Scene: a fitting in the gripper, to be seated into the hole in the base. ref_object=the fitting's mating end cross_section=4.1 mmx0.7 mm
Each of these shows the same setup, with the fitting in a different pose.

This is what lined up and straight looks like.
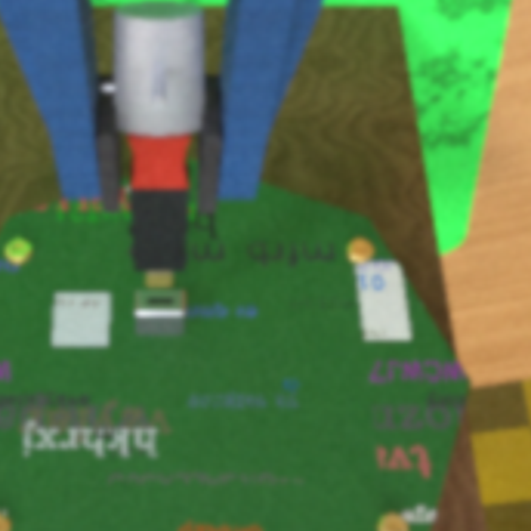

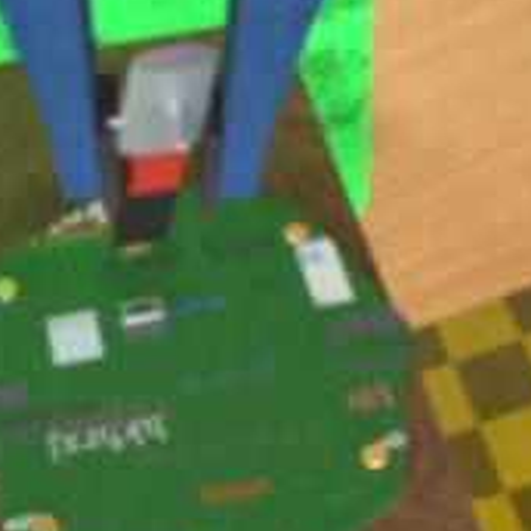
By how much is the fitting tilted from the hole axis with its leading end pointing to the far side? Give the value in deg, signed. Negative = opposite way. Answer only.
13.5

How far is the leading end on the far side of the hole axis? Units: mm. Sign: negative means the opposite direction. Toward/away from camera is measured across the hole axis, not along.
-4.0

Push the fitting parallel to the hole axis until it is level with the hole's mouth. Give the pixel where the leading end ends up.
[139, 325]

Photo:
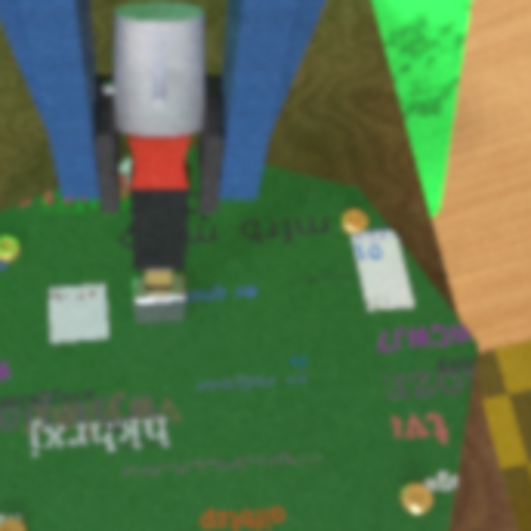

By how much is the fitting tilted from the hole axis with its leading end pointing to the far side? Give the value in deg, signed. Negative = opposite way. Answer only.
0.7

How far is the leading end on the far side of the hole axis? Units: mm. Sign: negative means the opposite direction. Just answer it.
0.1

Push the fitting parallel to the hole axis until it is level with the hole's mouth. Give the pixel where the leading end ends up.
[159, 286]

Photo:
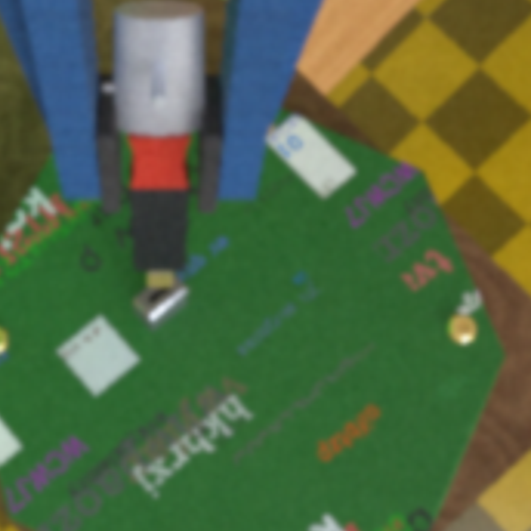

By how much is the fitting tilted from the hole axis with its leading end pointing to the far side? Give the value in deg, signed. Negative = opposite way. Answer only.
-10.9

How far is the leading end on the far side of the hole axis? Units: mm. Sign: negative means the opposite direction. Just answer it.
0.1

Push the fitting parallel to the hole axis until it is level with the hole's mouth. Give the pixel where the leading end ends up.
[160, 292]

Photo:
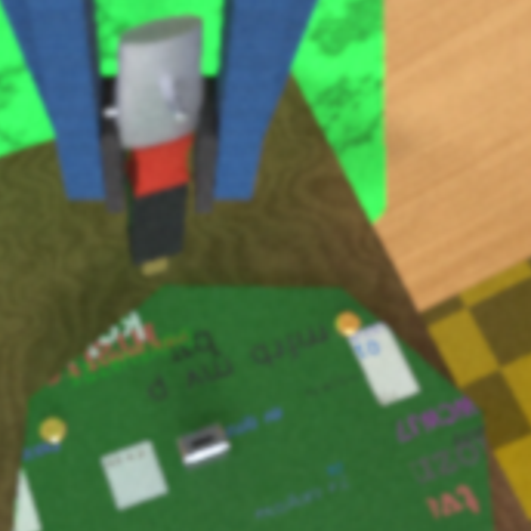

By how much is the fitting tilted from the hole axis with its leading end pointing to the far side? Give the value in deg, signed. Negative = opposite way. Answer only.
1.9

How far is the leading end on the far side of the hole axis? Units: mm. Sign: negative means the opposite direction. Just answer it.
22.1

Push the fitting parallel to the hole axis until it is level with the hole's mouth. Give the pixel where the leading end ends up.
[163, 335]

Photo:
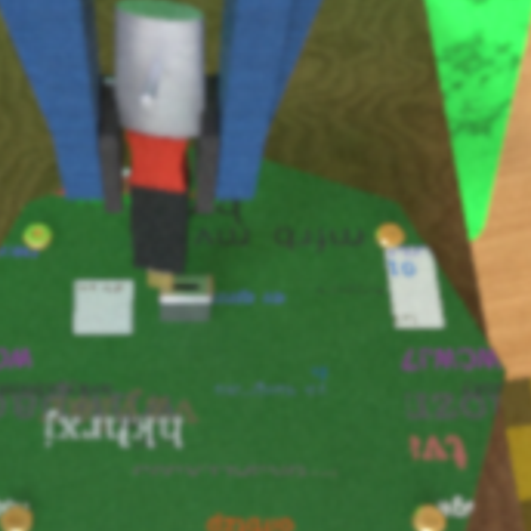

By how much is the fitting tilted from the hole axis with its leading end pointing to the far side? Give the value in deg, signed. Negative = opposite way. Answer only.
0.0

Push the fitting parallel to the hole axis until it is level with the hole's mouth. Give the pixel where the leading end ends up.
[160, 286]
